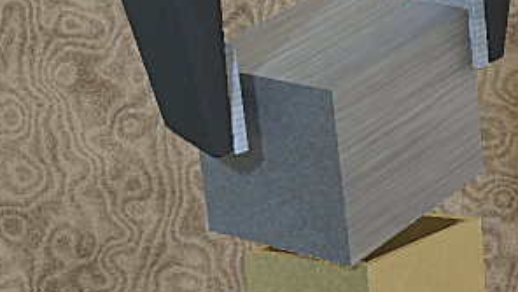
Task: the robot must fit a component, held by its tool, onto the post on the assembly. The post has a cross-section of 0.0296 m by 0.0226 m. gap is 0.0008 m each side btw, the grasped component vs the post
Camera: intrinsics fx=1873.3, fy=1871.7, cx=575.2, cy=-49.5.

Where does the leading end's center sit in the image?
(350, 201)
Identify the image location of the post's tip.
(365, 234)
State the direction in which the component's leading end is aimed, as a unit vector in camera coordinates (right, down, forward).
[0.06, 0.94, 0.33]
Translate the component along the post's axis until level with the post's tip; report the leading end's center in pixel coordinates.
(352, 233)
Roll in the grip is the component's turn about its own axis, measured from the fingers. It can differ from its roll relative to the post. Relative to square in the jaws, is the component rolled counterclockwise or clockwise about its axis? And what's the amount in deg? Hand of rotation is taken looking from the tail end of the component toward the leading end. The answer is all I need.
counterclockwise, 20°
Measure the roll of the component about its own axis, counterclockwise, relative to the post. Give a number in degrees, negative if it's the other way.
-2
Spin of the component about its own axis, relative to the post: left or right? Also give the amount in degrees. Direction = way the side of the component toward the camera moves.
left, 2°
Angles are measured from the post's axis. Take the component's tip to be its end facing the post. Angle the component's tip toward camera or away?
toward
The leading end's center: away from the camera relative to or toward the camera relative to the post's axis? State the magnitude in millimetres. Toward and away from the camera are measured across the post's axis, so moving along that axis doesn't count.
away, 1.3 mm
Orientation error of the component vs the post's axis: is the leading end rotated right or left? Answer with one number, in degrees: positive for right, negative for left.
2
